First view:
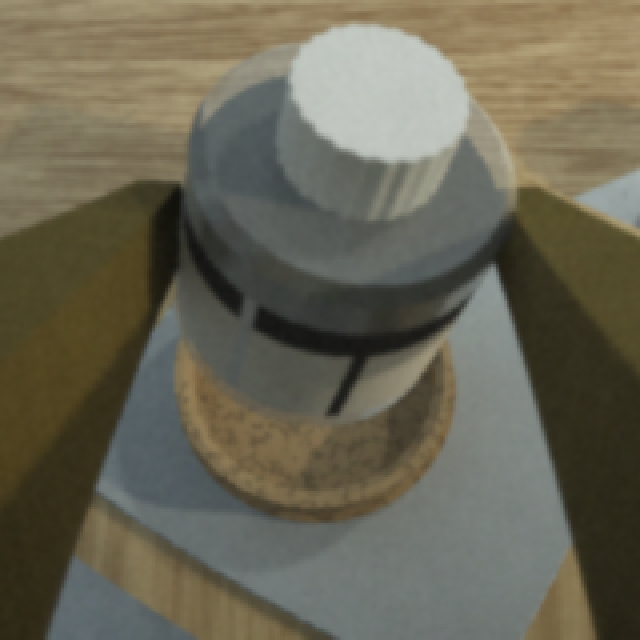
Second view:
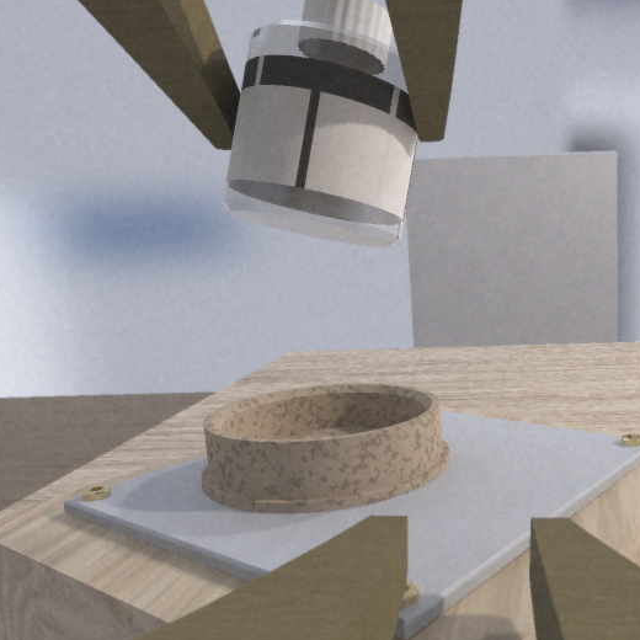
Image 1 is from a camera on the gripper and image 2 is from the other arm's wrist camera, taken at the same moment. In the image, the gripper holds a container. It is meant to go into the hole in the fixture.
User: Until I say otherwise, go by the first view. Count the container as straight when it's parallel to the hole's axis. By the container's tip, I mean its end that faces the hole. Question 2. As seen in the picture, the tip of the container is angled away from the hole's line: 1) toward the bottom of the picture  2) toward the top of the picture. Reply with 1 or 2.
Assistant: 1
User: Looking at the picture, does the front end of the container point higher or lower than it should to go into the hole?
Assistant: lower
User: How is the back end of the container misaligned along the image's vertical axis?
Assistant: Tilted up
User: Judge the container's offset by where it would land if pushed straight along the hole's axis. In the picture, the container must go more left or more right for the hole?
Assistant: More left
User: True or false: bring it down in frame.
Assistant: False
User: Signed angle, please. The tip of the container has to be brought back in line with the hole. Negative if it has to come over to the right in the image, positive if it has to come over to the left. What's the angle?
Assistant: -11°
